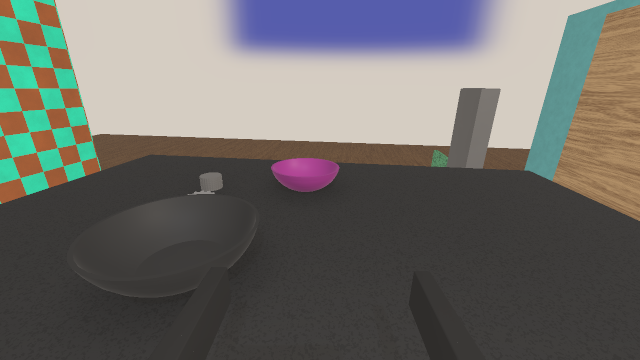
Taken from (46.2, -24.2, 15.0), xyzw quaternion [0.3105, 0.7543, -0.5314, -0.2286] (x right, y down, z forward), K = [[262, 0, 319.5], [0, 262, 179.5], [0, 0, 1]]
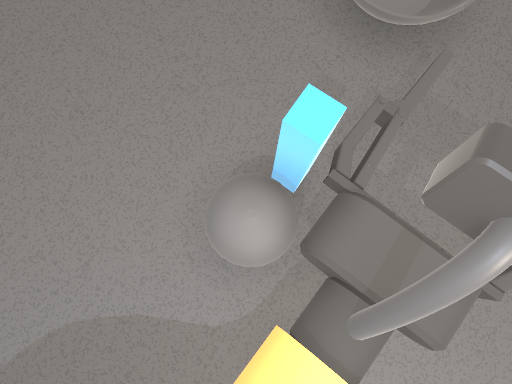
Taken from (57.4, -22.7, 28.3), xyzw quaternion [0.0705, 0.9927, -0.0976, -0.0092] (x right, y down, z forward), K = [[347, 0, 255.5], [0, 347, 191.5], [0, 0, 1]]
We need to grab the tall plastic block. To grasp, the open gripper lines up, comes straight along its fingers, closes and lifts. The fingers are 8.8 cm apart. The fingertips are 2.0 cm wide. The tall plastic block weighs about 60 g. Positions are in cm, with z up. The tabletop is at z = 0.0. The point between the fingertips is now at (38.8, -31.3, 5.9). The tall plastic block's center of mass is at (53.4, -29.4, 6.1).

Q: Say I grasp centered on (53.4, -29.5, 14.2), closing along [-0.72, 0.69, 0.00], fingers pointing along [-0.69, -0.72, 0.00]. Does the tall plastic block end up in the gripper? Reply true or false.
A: false
